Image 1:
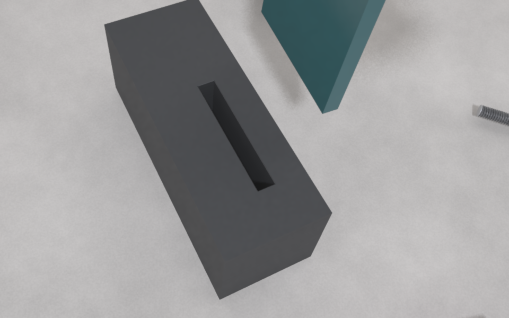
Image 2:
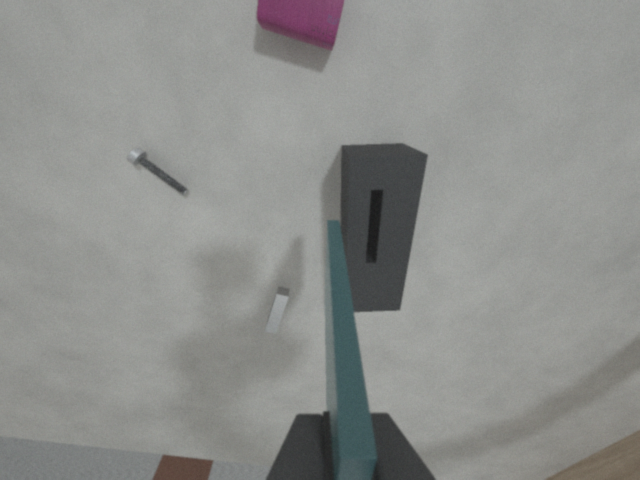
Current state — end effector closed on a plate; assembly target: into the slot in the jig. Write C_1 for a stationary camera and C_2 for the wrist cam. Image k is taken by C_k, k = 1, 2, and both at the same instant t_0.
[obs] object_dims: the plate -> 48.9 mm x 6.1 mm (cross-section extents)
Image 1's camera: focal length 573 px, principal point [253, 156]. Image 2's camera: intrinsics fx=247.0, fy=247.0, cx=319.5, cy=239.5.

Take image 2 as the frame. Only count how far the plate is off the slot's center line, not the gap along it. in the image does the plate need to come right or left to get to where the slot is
right

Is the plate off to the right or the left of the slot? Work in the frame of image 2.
It's off to the left.

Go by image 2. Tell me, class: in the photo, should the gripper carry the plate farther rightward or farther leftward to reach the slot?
It should carry it farther rightward.

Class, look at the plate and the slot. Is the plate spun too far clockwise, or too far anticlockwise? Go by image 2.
clockwise

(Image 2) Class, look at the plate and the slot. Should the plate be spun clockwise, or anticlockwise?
anticlockwise

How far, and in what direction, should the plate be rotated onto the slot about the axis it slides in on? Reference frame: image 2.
3 degrees counterclockwise
